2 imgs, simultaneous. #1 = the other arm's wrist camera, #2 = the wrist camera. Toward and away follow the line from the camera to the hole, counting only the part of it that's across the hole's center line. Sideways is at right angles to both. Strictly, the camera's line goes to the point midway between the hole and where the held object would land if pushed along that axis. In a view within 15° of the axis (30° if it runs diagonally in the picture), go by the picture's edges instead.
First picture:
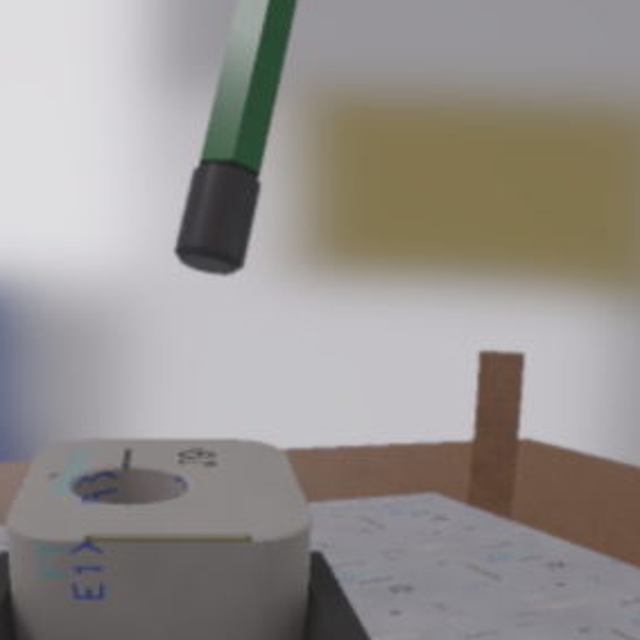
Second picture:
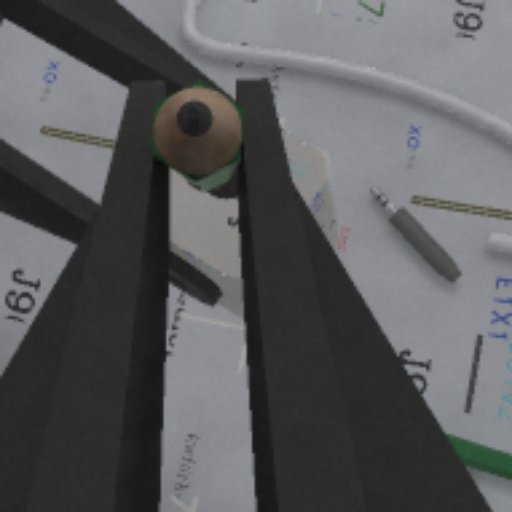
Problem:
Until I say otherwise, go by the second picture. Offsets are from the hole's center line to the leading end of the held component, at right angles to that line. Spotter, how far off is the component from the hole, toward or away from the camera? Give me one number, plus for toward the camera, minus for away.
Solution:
+11.4 mm
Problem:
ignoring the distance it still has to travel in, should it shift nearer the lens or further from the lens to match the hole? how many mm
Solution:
further from the lens, 11.4 mm
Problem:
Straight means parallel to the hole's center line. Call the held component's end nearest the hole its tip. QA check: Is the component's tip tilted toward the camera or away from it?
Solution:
The tip is tilted 23.8° away from the camera.
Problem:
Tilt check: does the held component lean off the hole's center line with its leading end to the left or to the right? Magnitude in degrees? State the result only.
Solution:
left, 0.8 deg
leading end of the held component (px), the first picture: [207, 265]
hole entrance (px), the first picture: [130, 483]
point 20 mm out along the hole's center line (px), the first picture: [128, 328]
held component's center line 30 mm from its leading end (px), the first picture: [252, 67]
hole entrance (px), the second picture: [228, 167]
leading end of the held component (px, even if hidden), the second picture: [207, 169]
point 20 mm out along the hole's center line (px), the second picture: [213, 130]
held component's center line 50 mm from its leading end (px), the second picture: [205, 159]
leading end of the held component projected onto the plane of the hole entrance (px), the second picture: [229, 216]
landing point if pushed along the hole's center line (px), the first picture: [205, 466]
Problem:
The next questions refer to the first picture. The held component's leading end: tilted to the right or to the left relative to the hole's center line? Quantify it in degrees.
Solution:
left, 12.6 deg
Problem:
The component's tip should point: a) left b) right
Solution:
b
